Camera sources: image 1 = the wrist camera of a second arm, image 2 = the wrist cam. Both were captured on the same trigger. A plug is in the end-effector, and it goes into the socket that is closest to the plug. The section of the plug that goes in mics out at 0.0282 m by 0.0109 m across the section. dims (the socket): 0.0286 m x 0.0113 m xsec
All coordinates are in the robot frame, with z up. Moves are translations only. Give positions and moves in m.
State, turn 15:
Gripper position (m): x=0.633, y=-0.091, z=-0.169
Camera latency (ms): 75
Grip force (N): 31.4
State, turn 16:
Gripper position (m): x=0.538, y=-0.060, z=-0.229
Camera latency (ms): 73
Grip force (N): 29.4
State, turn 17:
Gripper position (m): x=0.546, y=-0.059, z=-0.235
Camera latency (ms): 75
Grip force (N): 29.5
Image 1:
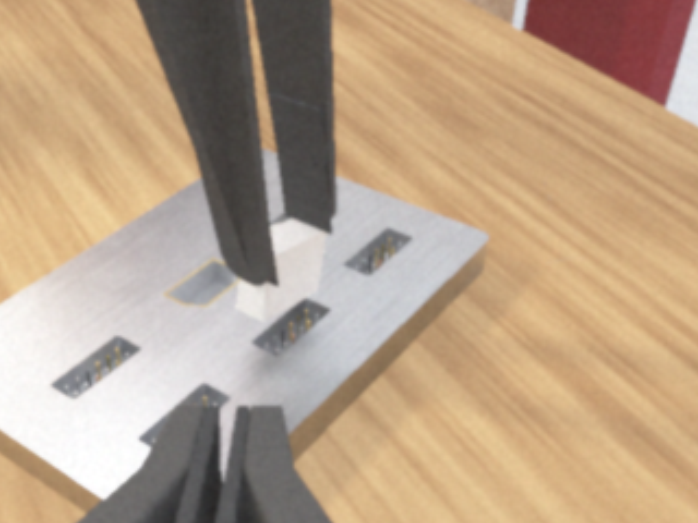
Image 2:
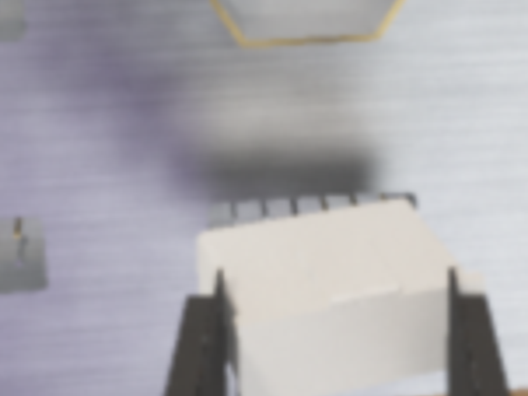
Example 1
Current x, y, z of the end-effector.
x=0.546, y=-0.059, z=-0.235
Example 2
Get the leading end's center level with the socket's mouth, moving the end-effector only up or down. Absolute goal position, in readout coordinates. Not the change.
x=0.546, y=-0.059, z=-0.245
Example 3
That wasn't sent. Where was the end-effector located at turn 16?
x=0.538, y=-0.060, z=-0.229
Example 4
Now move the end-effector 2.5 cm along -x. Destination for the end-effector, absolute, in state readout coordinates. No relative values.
x=0.521, y=-0.059, z=-0.235
